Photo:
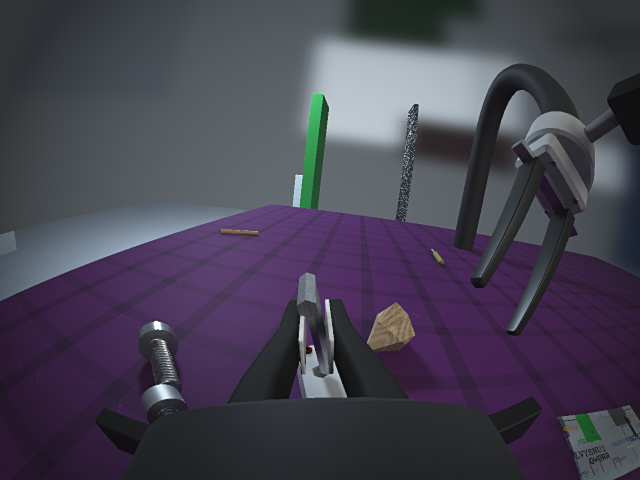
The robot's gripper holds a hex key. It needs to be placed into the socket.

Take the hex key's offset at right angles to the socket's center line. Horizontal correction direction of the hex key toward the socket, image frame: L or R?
L

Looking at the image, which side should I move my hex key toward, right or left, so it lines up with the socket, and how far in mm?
Left, 3.1 mm

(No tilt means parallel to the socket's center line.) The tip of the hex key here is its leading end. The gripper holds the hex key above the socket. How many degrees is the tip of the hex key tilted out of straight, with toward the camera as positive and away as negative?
-6°

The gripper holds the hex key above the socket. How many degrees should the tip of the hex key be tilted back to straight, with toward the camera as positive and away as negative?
+6°

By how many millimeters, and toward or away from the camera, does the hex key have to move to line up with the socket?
1.5 mm away from the camera.

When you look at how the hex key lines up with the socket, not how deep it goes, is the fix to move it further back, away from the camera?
Yes

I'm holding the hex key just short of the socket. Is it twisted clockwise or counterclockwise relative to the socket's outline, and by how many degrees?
Clockwise, 9 degrees.

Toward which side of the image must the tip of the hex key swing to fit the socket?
Left

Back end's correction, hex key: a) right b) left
a

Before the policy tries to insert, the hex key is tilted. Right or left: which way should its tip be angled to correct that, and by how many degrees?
Left, 15 degrees
